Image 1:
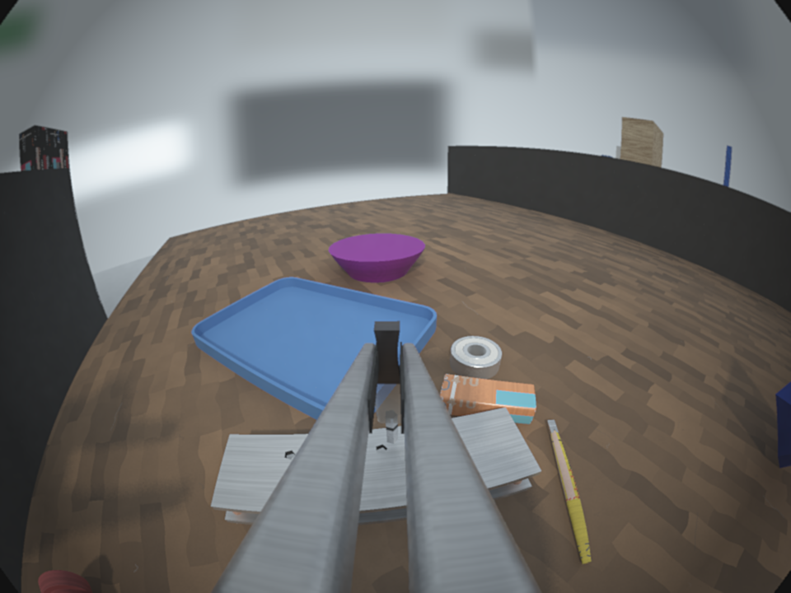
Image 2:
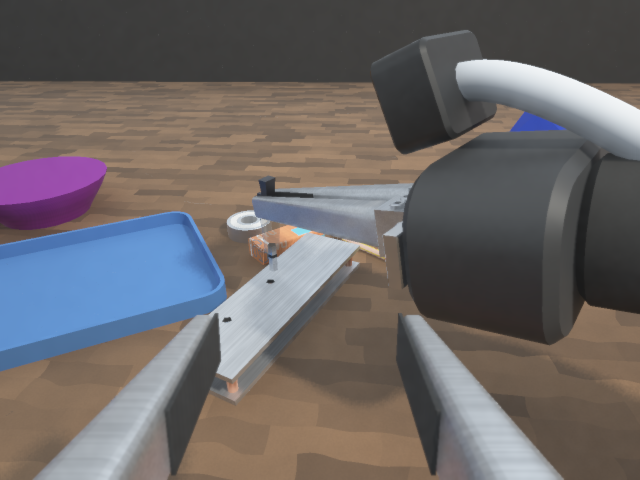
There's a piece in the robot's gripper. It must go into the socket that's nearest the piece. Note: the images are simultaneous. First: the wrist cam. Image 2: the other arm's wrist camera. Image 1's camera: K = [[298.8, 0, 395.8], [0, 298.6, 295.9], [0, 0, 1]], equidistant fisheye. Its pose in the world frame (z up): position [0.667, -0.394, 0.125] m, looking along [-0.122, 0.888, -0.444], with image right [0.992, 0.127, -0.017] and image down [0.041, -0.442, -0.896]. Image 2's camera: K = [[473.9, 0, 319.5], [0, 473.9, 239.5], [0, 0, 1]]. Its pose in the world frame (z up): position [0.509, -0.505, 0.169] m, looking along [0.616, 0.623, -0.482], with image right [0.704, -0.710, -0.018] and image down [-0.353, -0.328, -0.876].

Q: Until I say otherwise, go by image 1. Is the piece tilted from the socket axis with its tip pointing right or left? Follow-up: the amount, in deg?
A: 0 degrees
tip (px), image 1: (392, 439)
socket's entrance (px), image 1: (381, 449)
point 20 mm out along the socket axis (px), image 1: (378, 419)
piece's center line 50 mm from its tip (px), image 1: (387, 342)
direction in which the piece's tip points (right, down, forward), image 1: [0.02, 0.90, 0.44]
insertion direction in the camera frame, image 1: [0.02, 0.90, 0.44]
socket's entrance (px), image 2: (270, 281)
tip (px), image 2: (273, 269)
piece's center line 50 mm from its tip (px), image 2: (267, 189)
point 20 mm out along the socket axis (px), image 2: (268, 251)
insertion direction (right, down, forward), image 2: [0.02, 0.88, 0.48]
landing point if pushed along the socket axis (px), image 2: (274, 277)
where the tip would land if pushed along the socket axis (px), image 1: (392, 446)
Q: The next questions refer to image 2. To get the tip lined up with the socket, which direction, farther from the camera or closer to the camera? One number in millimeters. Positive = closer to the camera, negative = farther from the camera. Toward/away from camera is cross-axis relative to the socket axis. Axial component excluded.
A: +4
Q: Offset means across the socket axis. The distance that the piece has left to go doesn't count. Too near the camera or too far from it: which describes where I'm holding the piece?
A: Too far from it.
